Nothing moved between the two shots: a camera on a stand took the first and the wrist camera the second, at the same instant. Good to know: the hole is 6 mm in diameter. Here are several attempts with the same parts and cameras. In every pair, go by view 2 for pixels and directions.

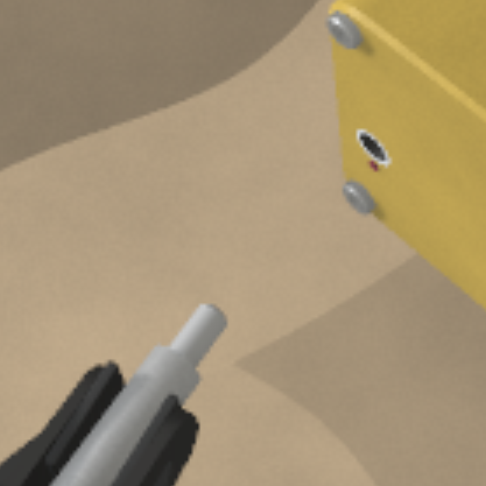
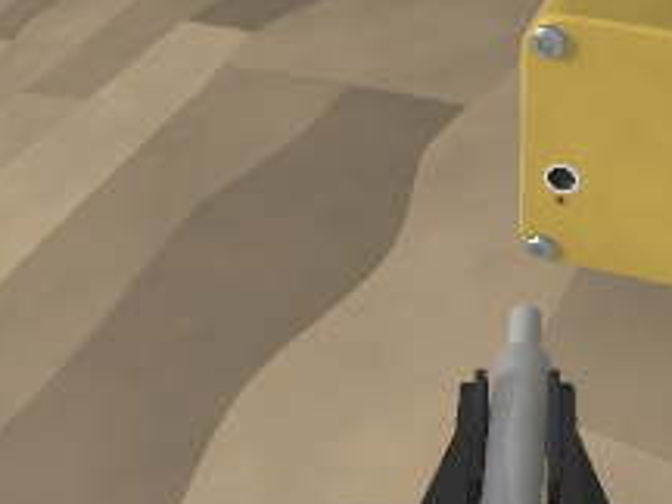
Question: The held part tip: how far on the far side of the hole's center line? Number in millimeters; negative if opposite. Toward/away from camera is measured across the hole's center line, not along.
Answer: -1
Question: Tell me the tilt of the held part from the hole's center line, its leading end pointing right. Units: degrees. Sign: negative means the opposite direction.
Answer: -10.8

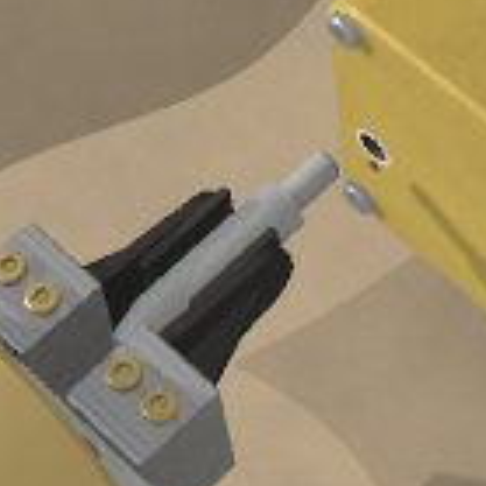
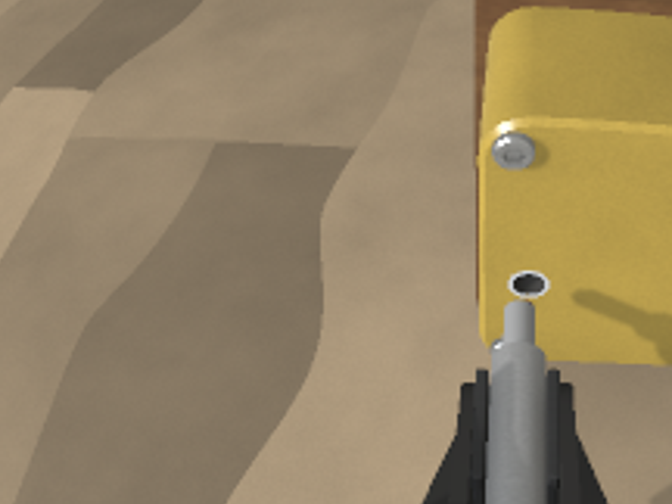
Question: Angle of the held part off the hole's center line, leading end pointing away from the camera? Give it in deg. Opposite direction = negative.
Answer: 0.0
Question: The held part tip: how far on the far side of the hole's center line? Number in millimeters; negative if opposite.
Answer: -4
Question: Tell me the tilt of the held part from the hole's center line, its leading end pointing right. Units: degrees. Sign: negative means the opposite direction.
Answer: 0.1
